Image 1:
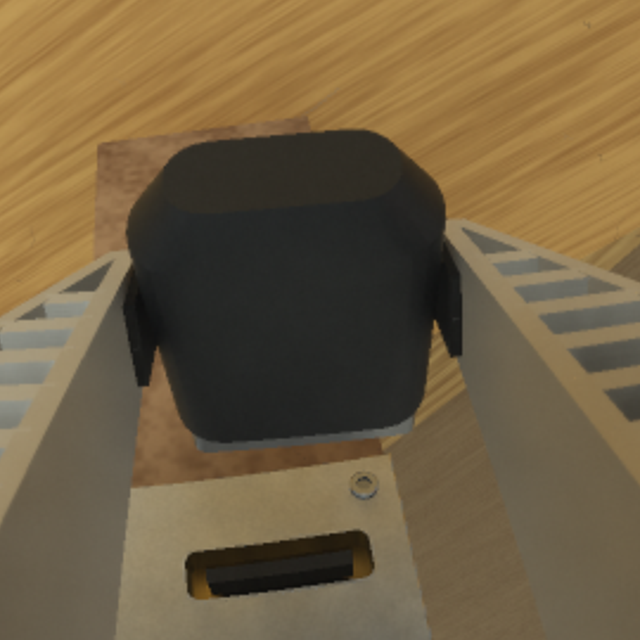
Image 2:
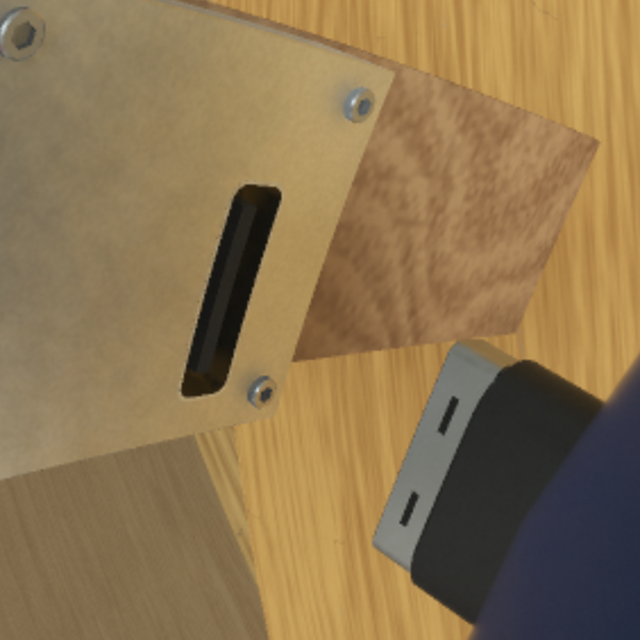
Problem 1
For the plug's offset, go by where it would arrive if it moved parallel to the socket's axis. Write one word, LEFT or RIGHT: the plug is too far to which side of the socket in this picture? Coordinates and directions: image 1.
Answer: RIGHT
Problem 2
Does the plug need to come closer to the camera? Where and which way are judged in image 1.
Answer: Yes.
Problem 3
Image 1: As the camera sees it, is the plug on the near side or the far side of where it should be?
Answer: the far side
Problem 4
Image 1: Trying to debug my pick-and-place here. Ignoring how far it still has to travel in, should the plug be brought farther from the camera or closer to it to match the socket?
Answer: Closer
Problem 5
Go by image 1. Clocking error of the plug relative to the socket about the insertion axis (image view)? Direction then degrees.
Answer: CW 3 deg
